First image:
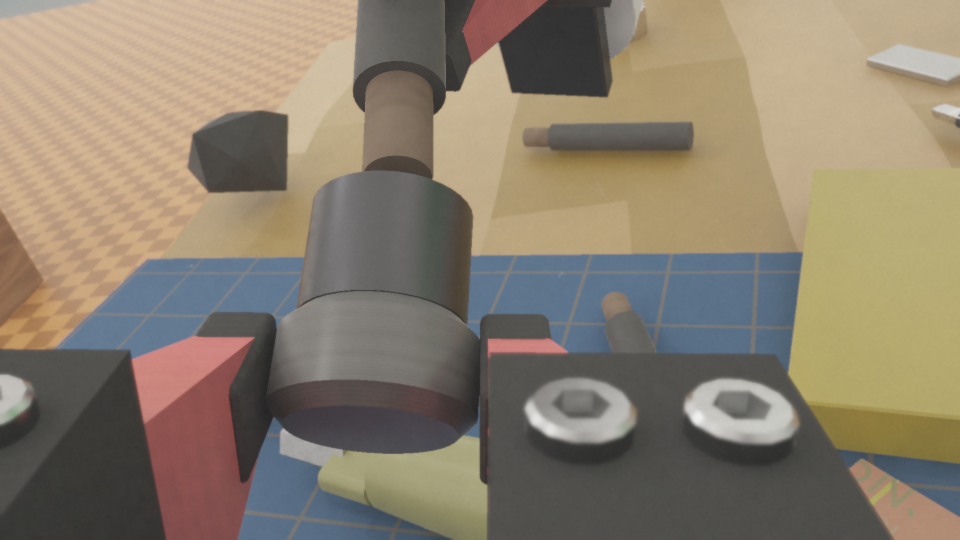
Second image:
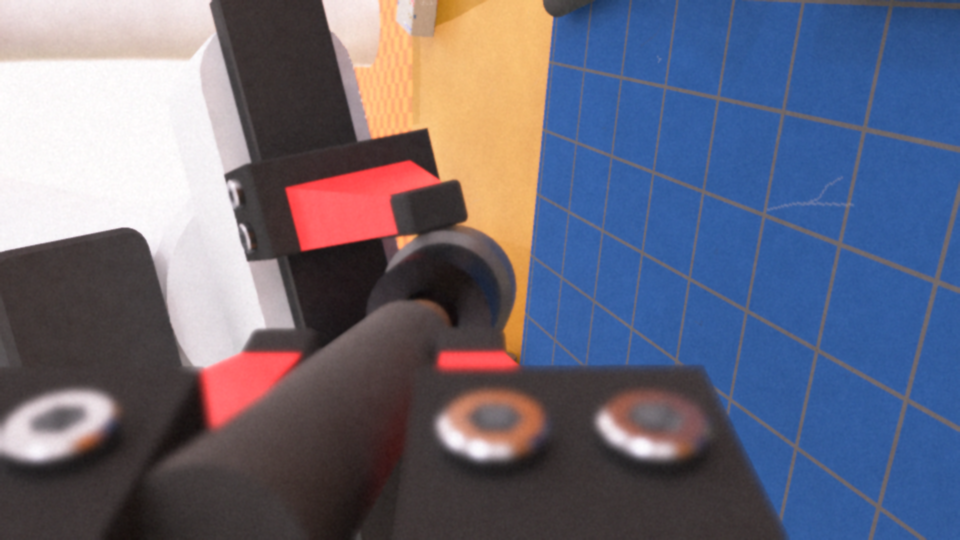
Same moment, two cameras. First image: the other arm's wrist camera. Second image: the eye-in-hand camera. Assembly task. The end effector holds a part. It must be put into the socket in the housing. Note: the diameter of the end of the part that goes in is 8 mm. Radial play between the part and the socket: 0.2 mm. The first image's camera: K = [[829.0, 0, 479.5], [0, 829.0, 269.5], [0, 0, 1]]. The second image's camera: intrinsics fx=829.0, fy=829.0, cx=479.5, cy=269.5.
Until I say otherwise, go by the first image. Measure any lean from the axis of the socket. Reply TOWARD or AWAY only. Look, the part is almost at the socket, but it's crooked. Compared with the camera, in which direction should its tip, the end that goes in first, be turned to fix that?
AWAY
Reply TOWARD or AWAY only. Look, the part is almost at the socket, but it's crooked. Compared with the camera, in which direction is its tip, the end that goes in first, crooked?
TOWARD
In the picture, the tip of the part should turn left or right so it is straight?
left
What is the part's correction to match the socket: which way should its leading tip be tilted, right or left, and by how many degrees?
Left, 3.8 degrees
